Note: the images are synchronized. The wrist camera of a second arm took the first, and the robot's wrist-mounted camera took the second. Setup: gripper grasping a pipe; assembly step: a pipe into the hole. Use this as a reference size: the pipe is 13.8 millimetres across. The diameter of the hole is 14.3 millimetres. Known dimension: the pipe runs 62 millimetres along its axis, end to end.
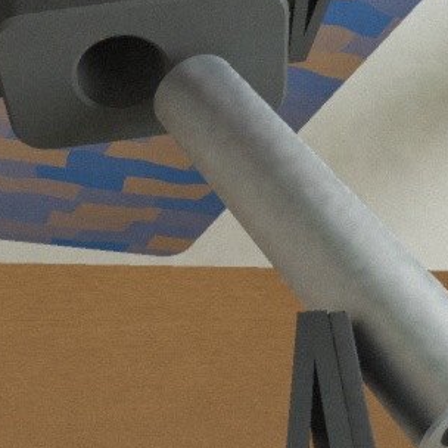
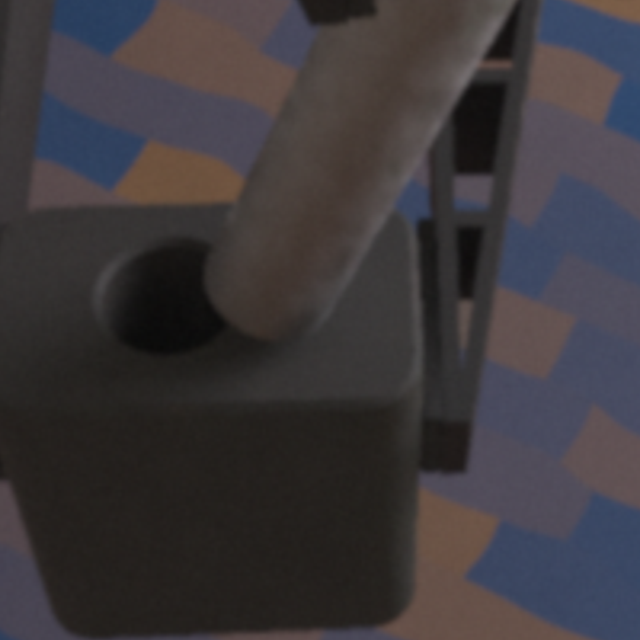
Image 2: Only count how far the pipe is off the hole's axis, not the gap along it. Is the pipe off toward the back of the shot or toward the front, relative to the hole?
Toward the front
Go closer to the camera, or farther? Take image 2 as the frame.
Farther.
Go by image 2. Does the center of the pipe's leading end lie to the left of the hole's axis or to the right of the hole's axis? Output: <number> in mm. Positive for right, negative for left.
10.4
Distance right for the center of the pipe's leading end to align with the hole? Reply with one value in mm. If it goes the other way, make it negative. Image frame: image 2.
-10.4
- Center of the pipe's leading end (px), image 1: (193, 92)
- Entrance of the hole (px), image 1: (122, 76)
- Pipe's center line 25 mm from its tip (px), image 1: (281, 194)
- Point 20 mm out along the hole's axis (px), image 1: (131, 164)
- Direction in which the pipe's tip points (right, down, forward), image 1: [-0.43, -0.60, 0.68]
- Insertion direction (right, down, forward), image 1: [-0.09, -0.69, 0.72]
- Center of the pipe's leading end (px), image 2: (269, 284)
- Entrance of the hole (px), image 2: (169, 295)
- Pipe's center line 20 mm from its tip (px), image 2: (332, 166)
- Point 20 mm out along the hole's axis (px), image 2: (149, 174)
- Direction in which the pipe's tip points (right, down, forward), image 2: [-0.39, 0.60, 0.70]
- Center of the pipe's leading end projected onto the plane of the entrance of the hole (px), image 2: (271, 307)
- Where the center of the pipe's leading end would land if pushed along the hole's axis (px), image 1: (190, 76)
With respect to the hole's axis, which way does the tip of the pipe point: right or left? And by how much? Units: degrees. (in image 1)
Left, 21°
